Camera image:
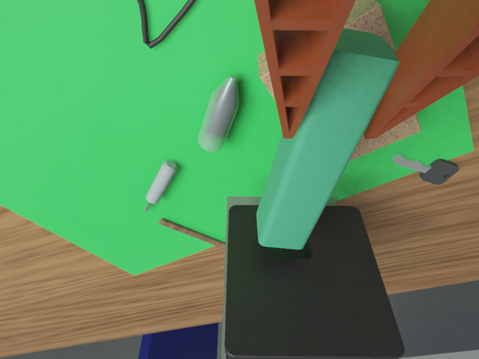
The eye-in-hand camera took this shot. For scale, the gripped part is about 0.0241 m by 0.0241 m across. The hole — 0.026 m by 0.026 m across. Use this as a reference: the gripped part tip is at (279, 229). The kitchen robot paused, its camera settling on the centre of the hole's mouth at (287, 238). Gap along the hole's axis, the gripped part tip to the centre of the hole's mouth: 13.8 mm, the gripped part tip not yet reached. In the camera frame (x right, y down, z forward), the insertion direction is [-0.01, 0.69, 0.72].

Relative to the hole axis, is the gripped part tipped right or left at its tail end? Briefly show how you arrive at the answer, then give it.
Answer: Tip at (279, 229)
50 mm back along its center line: (309, 156)
If it were straight, that would be at (291, 159)
The difference has a component of 16.7 px right
At about 2.4 px/mm, that's 16.7 / 2.4 = 7.0 mm
Its tail end leans asin(7.0 / 50) = 8° that way, so its tip points left
=> Right
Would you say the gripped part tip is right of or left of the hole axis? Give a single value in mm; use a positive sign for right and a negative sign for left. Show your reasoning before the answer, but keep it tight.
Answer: Tip at (279, 229), hole at (287, 238)
Gap along the axis ≈ 13.8 mm
Pushed straight in, it lands at (276, 243)
Its miss has a component of 9.7 px left
Scale that way ≈ 1.79 px/mm
Offset = 9.7 / 1.79 = 5.4 mm
=> -5.4
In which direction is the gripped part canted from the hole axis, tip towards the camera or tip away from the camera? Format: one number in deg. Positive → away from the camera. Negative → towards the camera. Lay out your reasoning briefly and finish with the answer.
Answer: Tip at (279, 229)
50 mm back along its center line: (309, 156)
If it were straight, that would be at (291, 159)
The difference has a component of 7.6 px away from the camera
At about 1.57 px/mm, that's 7.6 / 1.57 = 4.8 mm
Its tail end leans asin(4.8 / 50) = 6° that way, so its tip points towards the camera
=> -6
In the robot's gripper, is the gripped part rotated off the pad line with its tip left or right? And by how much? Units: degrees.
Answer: Left, 9 degrees
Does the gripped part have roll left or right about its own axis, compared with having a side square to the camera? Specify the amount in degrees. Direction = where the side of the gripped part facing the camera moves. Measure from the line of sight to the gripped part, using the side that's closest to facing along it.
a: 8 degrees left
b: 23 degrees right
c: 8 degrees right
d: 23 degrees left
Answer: b
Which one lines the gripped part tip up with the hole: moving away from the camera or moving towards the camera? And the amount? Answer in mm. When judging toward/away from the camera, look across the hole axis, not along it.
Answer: Away, 4.6 mm
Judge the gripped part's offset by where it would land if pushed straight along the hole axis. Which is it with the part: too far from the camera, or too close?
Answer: Too close to the camera, 4.6 mm.
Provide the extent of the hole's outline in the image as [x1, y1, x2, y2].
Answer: [263, 219, 314, 259]
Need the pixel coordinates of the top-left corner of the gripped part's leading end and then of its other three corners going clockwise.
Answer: (256, 209), (297, 214), (305, 250), (258, 245)
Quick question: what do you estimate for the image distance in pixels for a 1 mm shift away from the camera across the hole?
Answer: 1.5
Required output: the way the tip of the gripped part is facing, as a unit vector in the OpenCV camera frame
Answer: [-0.17, 0.72, 0.67]
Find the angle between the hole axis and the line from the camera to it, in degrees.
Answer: 34 degrees
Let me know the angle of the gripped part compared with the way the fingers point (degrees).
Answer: 30 degrees
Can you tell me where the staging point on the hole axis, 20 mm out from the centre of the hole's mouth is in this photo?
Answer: (292, 217)
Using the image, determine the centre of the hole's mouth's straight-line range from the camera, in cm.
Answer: 18.7 cm
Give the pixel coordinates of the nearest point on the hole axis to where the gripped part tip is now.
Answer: (290, 224)
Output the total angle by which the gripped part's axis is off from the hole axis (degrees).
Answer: 10 degrees
